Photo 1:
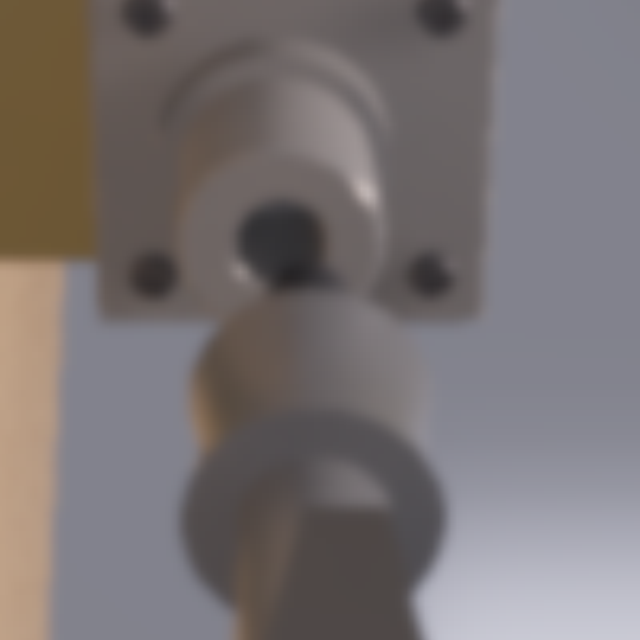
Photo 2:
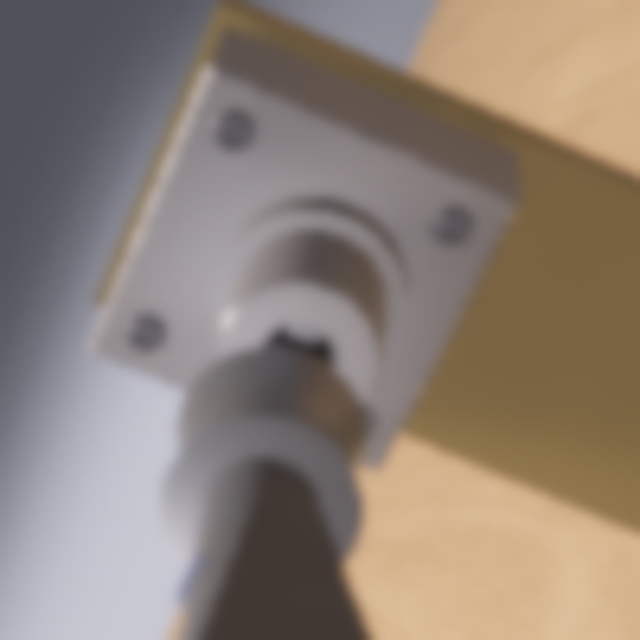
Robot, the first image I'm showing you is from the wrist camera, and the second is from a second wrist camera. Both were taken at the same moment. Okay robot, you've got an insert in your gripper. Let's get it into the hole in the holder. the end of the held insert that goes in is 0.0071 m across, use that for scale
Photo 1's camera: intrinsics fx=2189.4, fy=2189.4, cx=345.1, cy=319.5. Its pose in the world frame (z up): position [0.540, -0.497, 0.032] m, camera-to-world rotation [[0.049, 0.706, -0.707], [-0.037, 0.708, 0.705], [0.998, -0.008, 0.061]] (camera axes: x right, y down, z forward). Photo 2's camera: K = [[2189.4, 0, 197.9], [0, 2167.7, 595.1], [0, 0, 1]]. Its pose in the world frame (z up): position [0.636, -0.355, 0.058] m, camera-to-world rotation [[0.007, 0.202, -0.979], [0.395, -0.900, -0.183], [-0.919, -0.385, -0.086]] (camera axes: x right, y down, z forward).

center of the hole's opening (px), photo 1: (280, 245)
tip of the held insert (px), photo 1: (307, 298)
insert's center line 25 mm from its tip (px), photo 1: (311, 460)
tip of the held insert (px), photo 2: (279, 372)
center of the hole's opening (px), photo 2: (298, 359)
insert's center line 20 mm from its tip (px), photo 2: (269, 451)
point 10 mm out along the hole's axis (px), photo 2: (290, 396)
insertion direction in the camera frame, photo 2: [0.12, -0.48, 0.87]
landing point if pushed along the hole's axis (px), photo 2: (285, 343)
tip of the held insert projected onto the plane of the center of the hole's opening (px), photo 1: (303, 257)

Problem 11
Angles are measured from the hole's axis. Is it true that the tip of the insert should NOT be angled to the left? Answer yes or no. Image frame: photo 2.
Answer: yes

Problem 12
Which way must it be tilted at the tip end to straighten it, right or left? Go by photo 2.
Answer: right

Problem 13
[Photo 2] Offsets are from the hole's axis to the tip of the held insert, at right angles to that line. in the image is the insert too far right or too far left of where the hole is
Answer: too far left

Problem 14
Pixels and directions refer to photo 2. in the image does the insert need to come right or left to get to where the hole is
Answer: right
